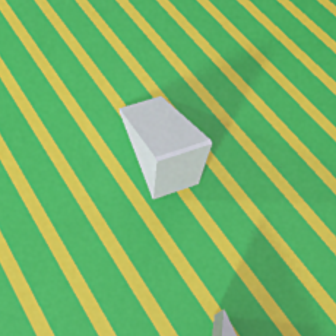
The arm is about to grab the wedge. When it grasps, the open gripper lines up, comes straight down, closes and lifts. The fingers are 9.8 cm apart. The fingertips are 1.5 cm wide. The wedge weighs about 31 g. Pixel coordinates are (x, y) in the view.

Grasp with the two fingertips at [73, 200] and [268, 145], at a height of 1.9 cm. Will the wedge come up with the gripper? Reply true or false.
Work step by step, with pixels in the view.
Way in: clear.
The fingers overlap it by 2.8 cm from their tips.
Width at the pads: 2.4 cm
Once gripped, the pads press on it head-on.
Weight: about 31 g
Center of mass: [164, 145], 1.6 cm horizontally from the middle of where it's gripped
The pads can hold that.
Answer: true
